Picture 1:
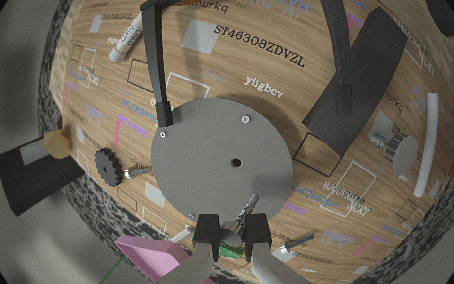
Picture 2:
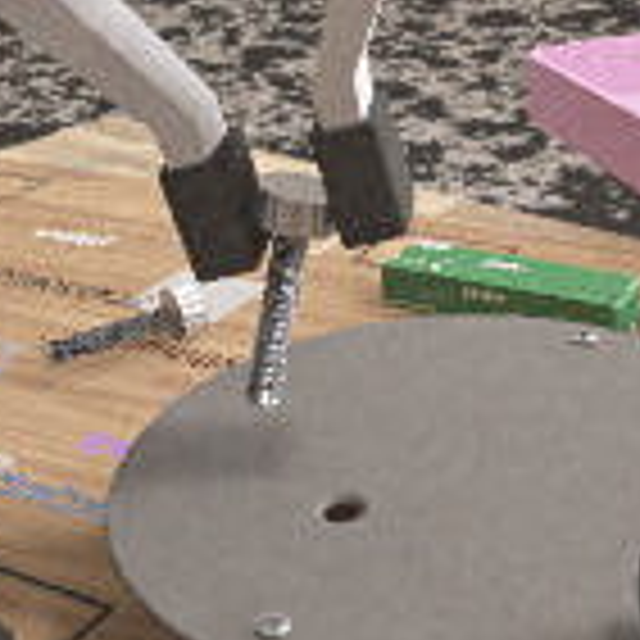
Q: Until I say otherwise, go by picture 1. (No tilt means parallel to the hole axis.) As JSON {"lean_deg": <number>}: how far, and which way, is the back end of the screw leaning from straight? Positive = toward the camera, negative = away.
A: {"lean_deg": -4}
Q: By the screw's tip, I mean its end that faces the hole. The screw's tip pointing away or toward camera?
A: toward
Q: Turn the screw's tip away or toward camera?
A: away
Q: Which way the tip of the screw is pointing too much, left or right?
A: It points too much to the right.
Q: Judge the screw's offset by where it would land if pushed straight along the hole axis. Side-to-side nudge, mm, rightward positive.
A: -19 mm
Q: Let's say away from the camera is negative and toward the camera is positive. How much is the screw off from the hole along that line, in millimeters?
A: -16 mm
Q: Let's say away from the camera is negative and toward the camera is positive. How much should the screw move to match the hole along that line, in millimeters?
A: +16 mm
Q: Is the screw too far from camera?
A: Yes
